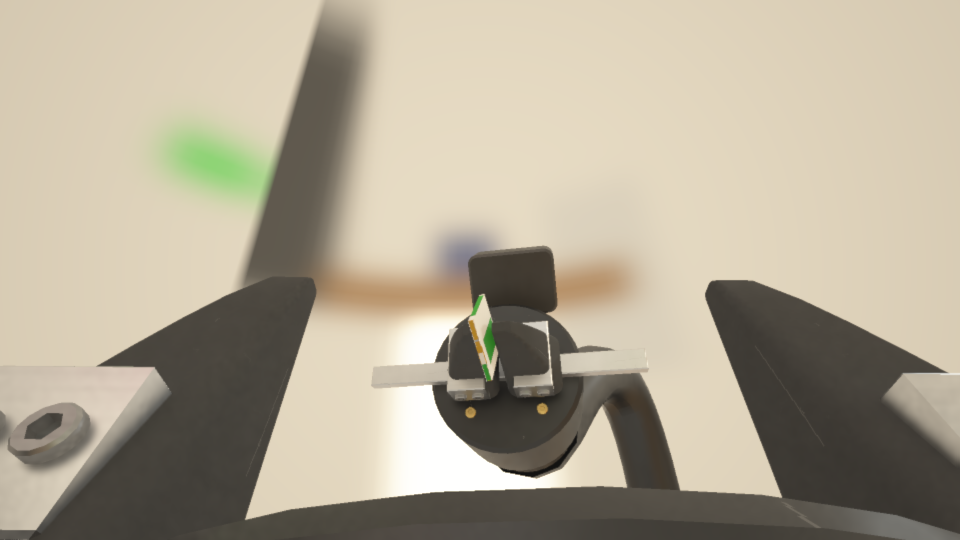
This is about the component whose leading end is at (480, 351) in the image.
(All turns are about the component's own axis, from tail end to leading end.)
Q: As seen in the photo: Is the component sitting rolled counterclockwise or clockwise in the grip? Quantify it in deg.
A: 9° counterclockwise

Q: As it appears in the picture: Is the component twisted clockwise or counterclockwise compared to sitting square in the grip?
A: counterclockwise
